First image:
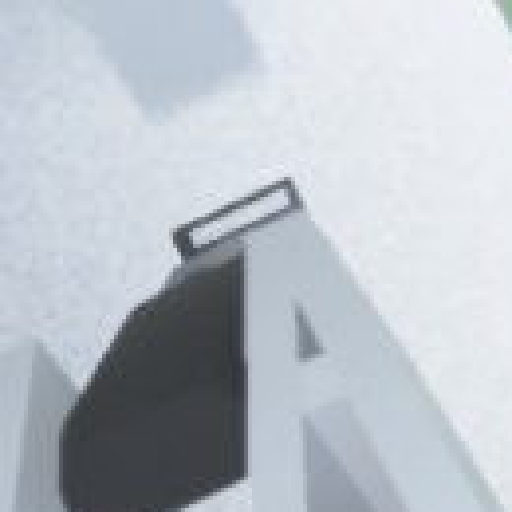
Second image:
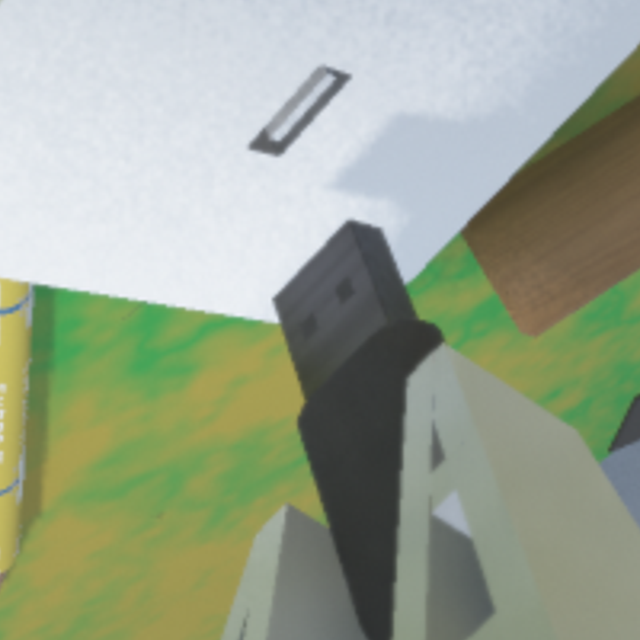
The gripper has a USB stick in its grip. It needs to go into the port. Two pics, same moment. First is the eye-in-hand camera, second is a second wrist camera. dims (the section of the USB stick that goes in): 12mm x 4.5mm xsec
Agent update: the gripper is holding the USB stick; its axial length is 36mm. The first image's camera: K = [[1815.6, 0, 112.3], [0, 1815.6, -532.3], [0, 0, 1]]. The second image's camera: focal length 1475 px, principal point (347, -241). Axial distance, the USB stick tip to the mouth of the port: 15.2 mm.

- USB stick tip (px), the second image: (326, 262)
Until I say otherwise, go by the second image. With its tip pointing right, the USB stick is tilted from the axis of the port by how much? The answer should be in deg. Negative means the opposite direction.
3
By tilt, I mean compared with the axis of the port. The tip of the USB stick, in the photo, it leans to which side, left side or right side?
right
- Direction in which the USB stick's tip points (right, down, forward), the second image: [-0.31, -0.56, 0.77]
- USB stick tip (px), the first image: (250, 262)
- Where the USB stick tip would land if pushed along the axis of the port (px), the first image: (286, 213)
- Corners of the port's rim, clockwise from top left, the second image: (319, 64), (353, 75), (279, 157), (245, 148)
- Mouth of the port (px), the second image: (299, 112)
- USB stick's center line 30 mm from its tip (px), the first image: (177, 421)
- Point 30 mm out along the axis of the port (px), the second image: (421, 368)
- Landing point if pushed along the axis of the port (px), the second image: (271, 140)
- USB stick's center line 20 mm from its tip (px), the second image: (397, 457)
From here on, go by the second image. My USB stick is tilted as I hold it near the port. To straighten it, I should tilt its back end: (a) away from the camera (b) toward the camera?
a
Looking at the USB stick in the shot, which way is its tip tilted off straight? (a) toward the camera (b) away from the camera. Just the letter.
b
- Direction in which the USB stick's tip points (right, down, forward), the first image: [0.23, 0.09, 0.97]
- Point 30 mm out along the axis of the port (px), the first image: (153, 340)
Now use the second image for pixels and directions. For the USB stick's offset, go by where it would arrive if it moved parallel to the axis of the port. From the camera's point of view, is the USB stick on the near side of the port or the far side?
The far side.
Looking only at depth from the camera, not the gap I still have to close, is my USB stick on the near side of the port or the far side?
It's on the far side.
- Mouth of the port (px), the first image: (242, 230)
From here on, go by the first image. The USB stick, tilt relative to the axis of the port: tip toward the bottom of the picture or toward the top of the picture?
Up
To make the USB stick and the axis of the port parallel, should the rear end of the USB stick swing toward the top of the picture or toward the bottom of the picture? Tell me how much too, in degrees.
Up, 3 degrees
